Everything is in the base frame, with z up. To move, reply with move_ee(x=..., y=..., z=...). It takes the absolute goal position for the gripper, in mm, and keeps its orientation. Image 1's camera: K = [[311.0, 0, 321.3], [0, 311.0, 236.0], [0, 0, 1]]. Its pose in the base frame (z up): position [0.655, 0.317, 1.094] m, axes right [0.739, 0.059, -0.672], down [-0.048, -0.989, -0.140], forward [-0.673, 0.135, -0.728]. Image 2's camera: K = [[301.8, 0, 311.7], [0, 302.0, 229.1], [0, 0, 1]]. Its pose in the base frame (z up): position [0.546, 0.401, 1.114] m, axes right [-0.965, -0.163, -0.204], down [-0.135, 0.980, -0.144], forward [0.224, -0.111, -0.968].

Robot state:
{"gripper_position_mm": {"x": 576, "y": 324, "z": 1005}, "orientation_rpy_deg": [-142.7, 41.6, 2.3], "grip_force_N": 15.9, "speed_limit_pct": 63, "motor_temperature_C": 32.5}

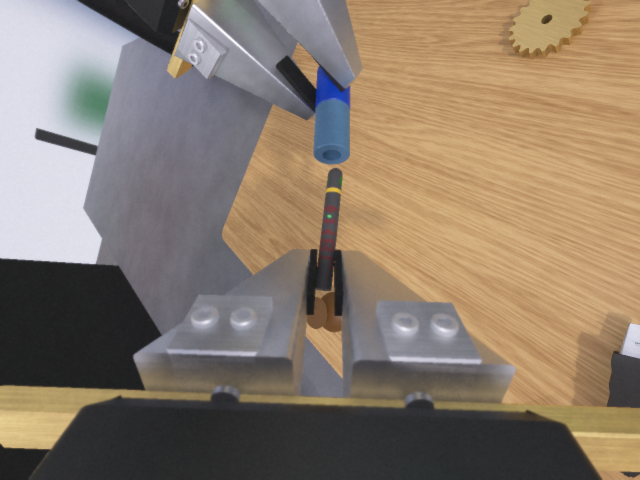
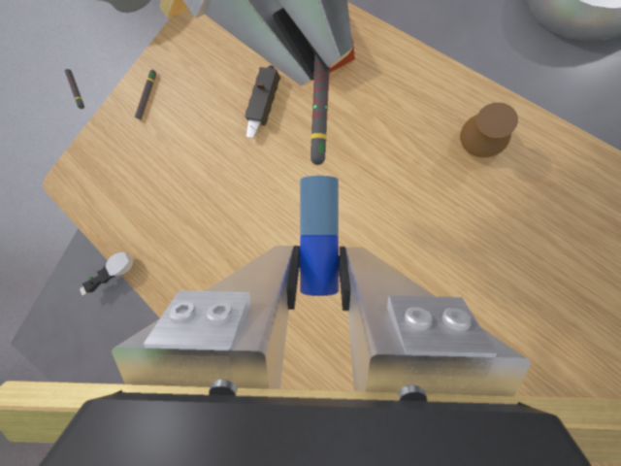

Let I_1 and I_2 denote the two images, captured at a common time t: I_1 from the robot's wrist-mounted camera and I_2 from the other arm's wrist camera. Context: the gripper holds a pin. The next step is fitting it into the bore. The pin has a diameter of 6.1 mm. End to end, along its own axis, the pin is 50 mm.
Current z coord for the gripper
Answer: 1005 mm
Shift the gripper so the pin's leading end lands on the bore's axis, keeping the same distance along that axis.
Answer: move_ee(x=575, y=324, z=1007)
